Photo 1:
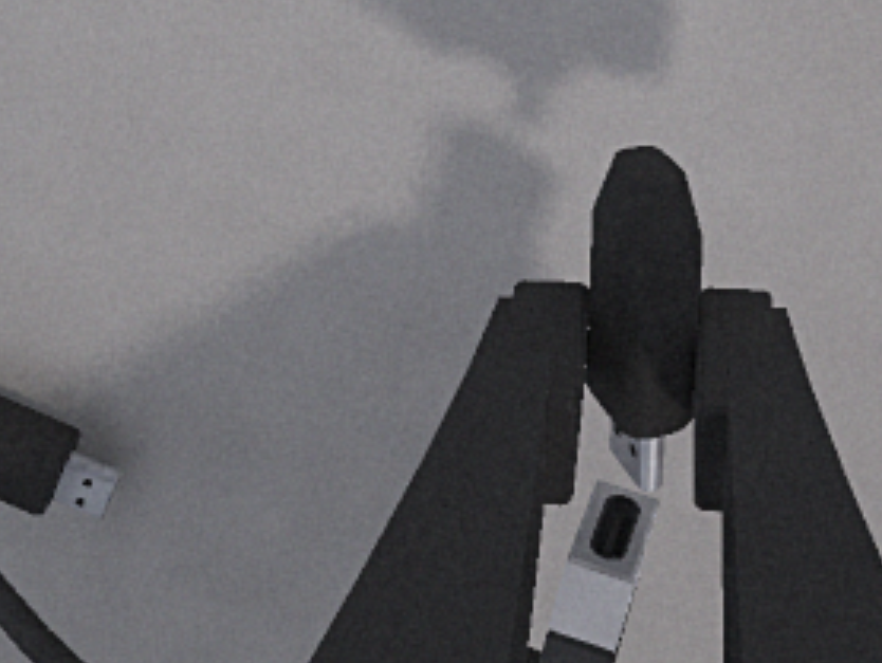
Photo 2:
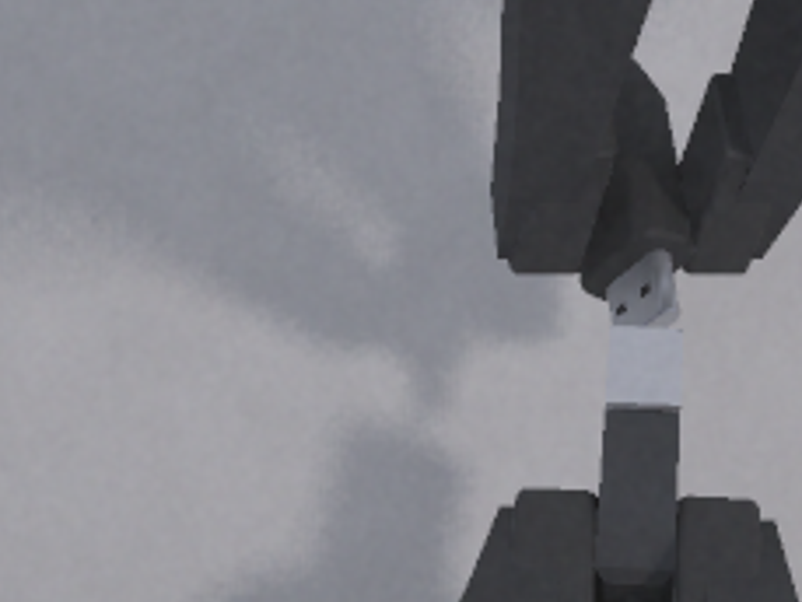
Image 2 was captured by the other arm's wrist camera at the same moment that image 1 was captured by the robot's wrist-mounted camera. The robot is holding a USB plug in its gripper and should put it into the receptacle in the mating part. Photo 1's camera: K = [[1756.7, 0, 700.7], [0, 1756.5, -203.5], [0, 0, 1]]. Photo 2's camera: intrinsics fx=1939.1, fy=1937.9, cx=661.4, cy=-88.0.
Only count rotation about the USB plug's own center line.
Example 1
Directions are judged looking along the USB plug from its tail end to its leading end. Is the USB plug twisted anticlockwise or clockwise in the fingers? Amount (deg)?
anticlockwise, 28°
